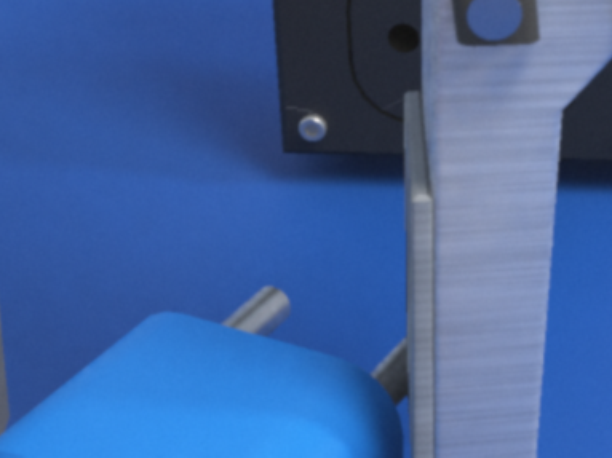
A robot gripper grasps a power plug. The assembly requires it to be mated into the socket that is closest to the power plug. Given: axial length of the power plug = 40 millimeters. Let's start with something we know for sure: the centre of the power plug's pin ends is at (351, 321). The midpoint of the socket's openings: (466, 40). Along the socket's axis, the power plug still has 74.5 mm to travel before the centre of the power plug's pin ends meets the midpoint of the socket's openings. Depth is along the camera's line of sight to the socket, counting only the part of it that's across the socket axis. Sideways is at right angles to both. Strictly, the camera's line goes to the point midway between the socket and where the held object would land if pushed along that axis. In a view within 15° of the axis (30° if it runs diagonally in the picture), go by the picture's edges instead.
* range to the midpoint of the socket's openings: 25.4 cm
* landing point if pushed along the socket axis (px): (466, 45)

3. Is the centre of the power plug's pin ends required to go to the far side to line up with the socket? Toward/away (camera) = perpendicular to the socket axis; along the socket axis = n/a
no

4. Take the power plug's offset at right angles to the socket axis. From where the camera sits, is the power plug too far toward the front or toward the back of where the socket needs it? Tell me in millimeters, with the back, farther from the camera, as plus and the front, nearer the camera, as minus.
+0.9 mm

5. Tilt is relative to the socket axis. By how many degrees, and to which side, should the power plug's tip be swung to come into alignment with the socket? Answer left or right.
17 degrees, left

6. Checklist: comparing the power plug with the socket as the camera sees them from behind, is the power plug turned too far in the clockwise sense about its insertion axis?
Yes

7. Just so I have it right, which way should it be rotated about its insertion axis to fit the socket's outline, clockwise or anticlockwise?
Anticlockwise
